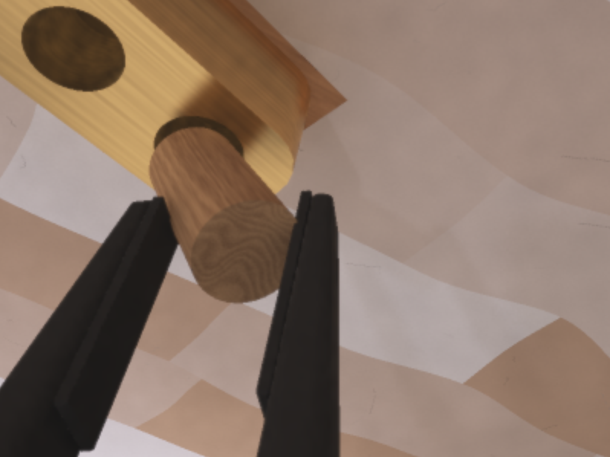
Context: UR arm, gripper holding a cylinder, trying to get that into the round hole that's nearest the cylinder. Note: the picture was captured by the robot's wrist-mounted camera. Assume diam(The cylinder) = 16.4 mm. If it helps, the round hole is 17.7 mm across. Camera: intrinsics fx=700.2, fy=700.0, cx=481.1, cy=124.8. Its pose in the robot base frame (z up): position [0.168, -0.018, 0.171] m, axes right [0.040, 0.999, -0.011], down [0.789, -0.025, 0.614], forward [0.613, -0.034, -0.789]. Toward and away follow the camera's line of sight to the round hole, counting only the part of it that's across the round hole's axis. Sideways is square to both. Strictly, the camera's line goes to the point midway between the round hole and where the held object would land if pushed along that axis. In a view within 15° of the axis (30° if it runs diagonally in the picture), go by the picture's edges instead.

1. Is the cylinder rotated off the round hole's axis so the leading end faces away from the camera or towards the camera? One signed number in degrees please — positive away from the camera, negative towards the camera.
+29

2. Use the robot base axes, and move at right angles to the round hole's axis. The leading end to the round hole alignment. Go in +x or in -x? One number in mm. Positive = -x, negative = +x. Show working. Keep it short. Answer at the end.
Move right ≈ -0.3 mm, along [0.54, 0.84, -0.04]
Move away from the camera ≈ -0.3 mm, along [0.84, -0.53, 0.08]
x: -0.3 × 0.54 + -0.3 × 0.84 = -0.4 mm
Answer: +0.4

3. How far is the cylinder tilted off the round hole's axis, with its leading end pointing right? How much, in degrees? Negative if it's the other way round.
-16

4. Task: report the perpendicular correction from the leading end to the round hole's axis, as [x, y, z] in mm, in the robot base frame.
[-0.4, -0.1, 0.0]

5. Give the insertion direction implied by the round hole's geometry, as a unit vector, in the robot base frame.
[0.05, -0.08, -1.00]

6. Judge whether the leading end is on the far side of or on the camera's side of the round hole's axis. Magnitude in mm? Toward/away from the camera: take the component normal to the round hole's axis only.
Far side, 0.3 mm

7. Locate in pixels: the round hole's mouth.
(199, 151)

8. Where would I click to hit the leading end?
(194, 167)

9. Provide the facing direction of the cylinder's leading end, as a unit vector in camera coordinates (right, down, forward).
[-0.52, -0.24, 0.82]

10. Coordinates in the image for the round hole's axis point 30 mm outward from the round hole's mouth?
(152, 258)

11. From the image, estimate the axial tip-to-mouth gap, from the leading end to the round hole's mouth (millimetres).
4.6 mm

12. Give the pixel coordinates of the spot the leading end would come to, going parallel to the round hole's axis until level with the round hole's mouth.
(200, 153)
